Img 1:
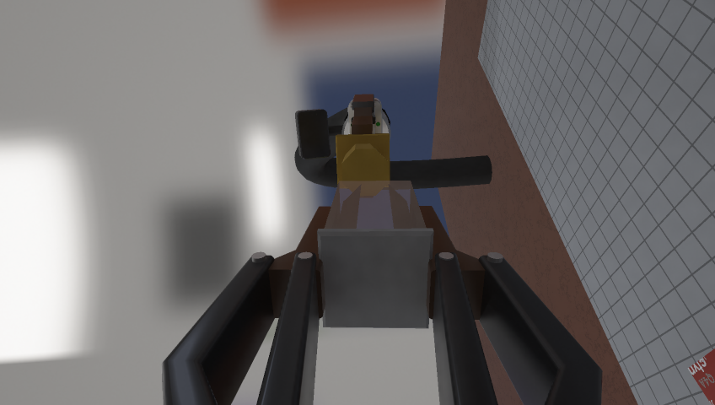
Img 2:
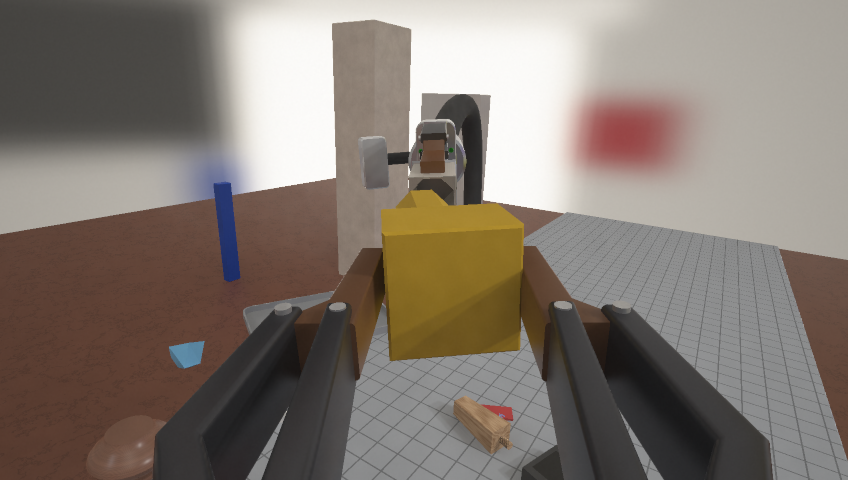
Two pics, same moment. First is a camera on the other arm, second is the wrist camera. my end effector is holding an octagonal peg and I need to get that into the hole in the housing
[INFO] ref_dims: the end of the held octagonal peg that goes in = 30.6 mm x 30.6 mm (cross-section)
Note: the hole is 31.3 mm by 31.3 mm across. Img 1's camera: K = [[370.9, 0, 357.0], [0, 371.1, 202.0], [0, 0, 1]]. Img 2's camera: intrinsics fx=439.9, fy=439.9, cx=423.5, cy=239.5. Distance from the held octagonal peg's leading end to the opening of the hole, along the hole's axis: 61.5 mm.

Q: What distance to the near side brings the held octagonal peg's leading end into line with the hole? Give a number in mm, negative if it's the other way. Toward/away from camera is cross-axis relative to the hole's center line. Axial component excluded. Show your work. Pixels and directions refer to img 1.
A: Img 1: tip at [365, 172], hole at [374, 213]
Img 2: tip at [422, 215], hole at [432, 199]
Let g be the gap along the axis, d the offset away from img 1's camera, and s the offset to the right in img 1
s ≈ -6.1 mm
In img 1 it looks 26.7 mm out along the axis: 0.36 g - 0.93 d - 0.04 s = 26.7
In img 2 it looks -5.4 mm across the axis (right is positive): 0.98 d + 0.19 s = -5.4
Solving: g = 62.3 mm, d = -4.3 mm
=> -4.3
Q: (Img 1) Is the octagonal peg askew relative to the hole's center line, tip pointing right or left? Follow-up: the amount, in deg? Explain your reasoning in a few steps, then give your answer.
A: Tip at [365, 172]
50 mm back along its center line: [363, 165]
If it were straight, that would be at [366, 155]
The difference has a component of 2.7 px left
At about 1.28 px/mm, that's 2.7 / 1.28 = 2.1 mm
Its rear end leans asin(2.1 / 50) = 2° that way, so its tip points right
=> Right, 2°
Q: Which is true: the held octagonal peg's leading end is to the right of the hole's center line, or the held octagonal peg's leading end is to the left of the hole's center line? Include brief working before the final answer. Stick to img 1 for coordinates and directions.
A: Tip at [365, 172], hole at [374, 213]
Gap along the axis ≈ 61.5 mm
Pushed straight in, it lands at [362, 205]
Its miss has a component of 12.4 px left
Scale that way ≈ 2.02 px/mm
Offset = 12.4 / 2.02 = 6.1 mm
=> Left
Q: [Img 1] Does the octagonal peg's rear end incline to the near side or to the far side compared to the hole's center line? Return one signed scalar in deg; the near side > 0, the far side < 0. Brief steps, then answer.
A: Tip at [365, 172]
50 mm back along its center line: [363, 165]
If it were straight, that would be at [366, 155]
The difference has a component of 9.3 px to the far side
At about 1.26 px/mm, that's 9.3 / 1.26 = 7.4 mm
Its rear end leans asin(7.4 / 50) = 9° that way, so its tip points to the near side
=> -9
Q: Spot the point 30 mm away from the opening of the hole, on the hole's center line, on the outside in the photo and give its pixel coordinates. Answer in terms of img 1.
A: [374, 194]
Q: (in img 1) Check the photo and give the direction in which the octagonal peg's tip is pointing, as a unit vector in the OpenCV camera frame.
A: [0.00, 0.19, -0.98]
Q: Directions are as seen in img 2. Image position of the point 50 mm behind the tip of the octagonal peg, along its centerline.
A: [431, 238]
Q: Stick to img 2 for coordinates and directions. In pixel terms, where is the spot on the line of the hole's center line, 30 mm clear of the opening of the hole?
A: [431, 210]
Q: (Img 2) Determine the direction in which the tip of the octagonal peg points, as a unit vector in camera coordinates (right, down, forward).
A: [-0.10, -0.28, 0.96]
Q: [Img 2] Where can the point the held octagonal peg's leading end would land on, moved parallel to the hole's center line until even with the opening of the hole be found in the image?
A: [426, 192]
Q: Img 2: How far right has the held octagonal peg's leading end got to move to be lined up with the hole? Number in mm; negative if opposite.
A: 4.8
